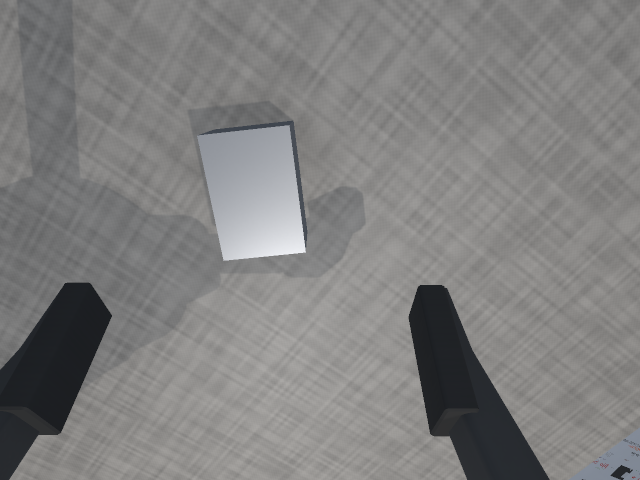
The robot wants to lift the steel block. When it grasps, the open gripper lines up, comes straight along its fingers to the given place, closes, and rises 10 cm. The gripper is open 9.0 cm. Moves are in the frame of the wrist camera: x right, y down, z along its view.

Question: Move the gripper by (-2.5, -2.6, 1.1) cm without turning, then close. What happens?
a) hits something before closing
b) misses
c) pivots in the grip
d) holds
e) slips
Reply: b

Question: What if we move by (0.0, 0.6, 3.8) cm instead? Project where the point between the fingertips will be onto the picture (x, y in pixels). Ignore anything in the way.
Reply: (273, 299)

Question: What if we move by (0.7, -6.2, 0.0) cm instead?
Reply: (281, 86)

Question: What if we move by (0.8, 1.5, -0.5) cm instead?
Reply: (285, 355)

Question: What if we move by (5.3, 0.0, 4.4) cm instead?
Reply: (407, 283)

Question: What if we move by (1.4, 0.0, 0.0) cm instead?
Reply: (306, 300)

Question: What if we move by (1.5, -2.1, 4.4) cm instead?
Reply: (313, 231)

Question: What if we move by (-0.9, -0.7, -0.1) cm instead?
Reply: (227, 276)
